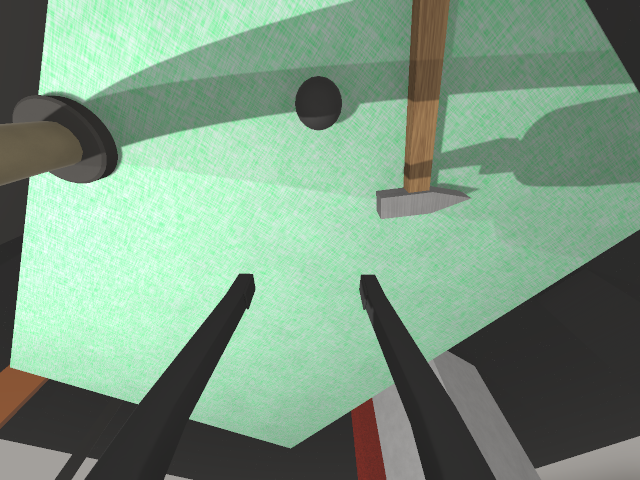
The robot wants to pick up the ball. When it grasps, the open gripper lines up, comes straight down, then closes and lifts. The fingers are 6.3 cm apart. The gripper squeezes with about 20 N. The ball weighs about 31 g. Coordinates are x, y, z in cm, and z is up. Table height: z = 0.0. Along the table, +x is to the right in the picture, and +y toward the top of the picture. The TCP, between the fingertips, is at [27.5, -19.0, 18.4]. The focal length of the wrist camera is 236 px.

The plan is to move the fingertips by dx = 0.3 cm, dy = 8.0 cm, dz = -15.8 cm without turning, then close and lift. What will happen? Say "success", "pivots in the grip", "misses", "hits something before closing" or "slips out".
success

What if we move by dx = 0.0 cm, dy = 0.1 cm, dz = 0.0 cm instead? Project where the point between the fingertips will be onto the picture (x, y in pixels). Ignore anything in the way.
[306, 279]

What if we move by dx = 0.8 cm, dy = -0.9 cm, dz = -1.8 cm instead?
[320, 275]

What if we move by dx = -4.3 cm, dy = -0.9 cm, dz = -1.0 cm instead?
[243, 282]

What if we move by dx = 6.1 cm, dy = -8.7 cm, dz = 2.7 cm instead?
[398, 406]

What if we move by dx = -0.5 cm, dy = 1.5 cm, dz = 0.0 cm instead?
[297, 261]

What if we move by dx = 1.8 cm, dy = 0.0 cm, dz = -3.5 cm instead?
[334, 250]

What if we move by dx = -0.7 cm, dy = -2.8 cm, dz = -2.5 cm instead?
[299, 288]

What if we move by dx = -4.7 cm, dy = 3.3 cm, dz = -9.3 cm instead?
[256, 181]
